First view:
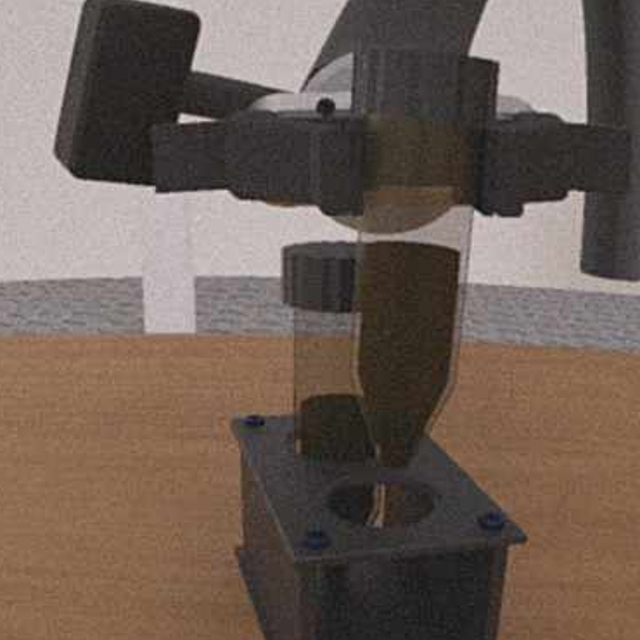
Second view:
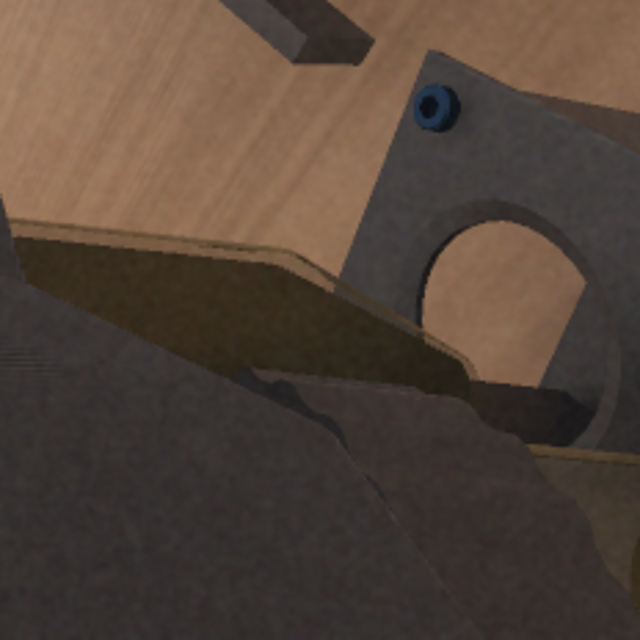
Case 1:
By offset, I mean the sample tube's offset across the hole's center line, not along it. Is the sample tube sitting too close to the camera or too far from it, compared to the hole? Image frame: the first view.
Too far
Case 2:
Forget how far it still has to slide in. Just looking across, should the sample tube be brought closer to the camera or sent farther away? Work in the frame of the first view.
closer
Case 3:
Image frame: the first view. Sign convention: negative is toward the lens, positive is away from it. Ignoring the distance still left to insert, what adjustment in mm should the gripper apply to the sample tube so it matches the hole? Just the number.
-4
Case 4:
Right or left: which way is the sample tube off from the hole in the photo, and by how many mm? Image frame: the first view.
Right, 3 mm
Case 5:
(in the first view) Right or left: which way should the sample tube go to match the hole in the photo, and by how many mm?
Left, 3 mm
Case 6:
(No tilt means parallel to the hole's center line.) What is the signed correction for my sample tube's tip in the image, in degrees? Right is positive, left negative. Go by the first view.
3°
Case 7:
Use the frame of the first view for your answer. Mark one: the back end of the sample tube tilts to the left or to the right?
right
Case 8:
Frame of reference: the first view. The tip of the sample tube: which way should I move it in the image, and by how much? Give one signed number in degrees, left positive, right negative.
-3°
